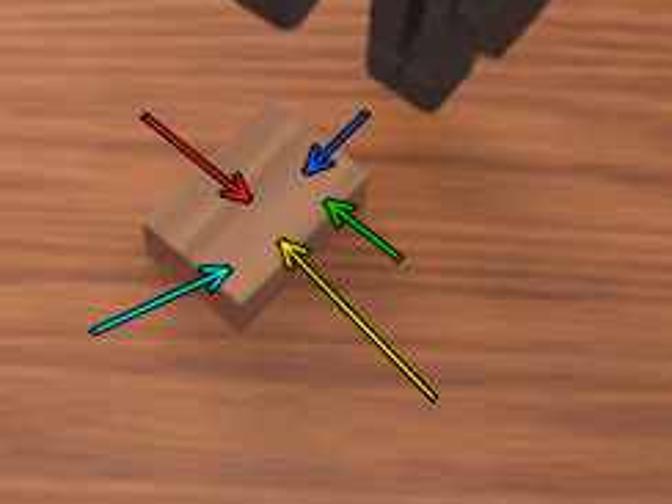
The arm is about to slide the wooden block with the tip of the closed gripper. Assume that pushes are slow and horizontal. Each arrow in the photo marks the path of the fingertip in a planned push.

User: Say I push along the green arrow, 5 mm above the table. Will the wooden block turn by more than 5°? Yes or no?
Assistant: Yes

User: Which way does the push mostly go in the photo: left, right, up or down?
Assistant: left
